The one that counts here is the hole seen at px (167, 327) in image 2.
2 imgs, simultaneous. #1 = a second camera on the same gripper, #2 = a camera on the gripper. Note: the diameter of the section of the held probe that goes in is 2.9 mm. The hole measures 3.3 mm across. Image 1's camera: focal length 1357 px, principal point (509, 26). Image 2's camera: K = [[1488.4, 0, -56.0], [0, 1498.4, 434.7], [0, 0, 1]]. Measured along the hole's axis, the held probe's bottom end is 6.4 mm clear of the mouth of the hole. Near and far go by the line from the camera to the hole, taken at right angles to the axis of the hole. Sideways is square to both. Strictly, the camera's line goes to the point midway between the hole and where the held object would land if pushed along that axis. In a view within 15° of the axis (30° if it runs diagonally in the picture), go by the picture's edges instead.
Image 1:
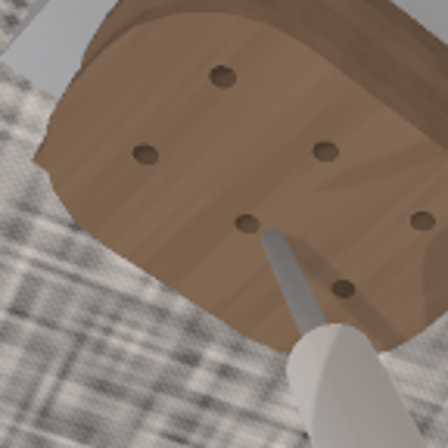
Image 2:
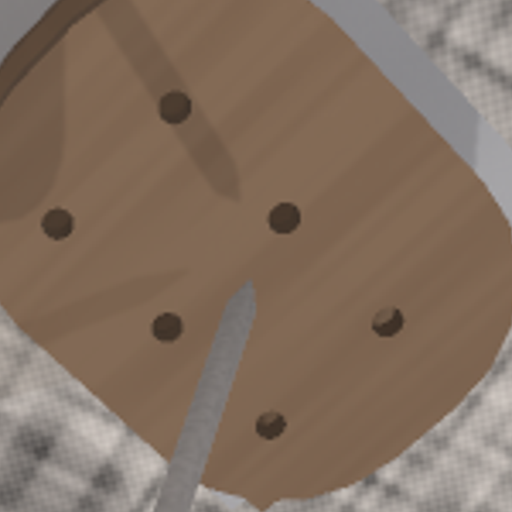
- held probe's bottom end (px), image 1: (267, 228)
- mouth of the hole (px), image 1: (325, 151)
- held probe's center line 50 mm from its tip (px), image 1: (350, 406)
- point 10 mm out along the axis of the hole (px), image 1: (315, 201)
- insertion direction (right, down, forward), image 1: [0.02, -0.52, 0.86]
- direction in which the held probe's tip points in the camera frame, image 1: [-0.31, -0.18, 0.93]
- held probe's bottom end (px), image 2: (250, 281)
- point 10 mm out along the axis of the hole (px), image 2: (179, 364)
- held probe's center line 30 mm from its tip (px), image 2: (178, 492)
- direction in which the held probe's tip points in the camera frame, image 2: [0.34, -0.67, 0.66]
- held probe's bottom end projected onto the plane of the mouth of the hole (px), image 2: (239, 260)
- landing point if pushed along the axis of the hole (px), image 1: (276, 197)

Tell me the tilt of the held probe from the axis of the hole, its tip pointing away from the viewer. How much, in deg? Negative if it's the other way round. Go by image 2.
-10

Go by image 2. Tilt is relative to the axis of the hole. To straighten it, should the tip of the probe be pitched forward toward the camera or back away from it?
The tip should be pitched back away from the camera.

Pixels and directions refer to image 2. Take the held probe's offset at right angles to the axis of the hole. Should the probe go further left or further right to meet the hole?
left

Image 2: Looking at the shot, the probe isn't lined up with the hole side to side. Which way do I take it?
Left

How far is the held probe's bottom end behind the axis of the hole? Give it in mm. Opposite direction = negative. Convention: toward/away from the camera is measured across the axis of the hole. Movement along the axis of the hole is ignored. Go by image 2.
-3.7

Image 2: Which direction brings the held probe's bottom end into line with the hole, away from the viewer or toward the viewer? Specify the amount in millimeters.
away, 3.7 mm

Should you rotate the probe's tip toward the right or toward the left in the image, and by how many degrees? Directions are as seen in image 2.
Toward the left, 26°

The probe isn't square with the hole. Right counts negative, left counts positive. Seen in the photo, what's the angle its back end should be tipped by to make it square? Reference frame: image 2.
-26°

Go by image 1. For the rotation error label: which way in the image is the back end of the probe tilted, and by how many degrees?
Right, 13°

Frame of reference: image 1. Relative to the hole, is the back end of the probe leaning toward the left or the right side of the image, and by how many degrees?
Toward the right side, 13 degrees
